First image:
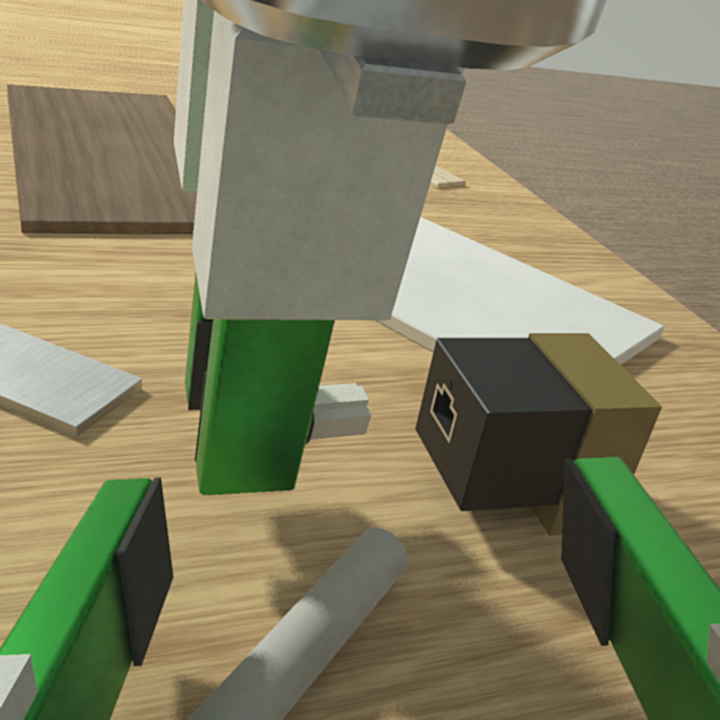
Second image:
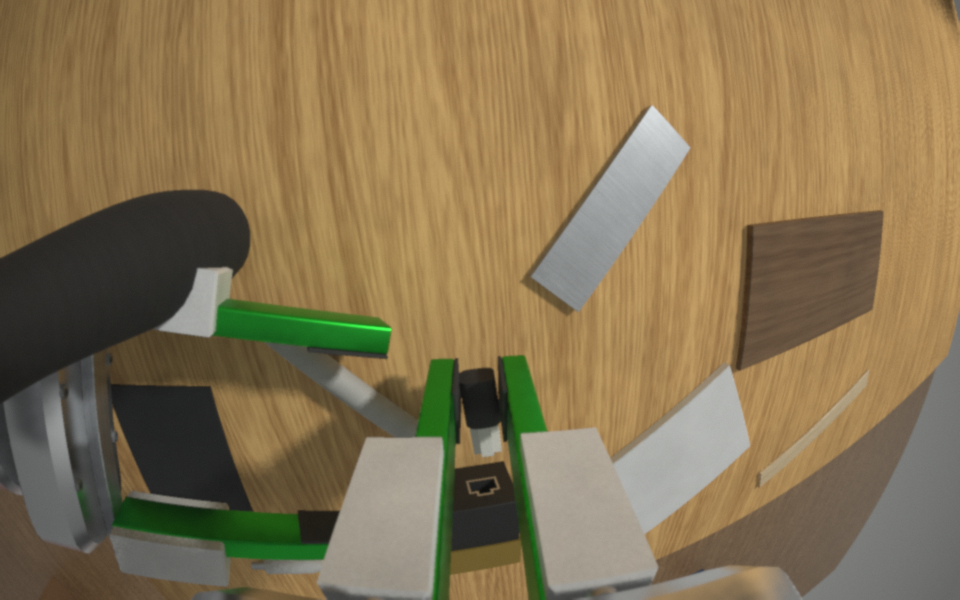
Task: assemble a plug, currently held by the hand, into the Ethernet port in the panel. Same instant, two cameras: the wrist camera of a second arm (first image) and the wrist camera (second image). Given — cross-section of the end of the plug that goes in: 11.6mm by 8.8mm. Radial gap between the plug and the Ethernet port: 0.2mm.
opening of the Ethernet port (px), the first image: (443, 412)
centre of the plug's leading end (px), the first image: (361, 408)
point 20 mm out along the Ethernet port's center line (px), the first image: (368, 414)
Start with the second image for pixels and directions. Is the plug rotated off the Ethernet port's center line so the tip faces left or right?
right
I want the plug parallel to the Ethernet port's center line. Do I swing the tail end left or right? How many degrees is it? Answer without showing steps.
right, 5 degrees
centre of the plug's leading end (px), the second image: (487, 448)
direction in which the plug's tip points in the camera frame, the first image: [0.92, -0.06, 0.39]
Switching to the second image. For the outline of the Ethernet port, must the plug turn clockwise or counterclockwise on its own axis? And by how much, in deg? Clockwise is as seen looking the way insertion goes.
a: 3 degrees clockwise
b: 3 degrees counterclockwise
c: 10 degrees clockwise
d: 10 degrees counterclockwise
d
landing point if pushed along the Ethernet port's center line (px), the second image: (489, 484)
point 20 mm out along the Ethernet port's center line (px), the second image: (481, 451)
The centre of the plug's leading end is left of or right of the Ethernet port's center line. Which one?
right
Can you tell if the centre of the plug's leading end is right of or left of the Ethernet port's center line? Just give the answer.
right
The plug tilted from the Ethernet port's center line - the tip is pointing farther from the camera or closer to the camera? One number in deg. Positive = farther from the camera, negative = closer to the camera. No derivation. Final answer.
1
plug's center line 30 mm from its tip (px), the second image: (478, 389)
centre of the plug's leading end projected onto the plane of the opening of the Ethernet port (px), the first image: (439, 406)
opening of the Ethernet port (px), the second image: (482, 485)
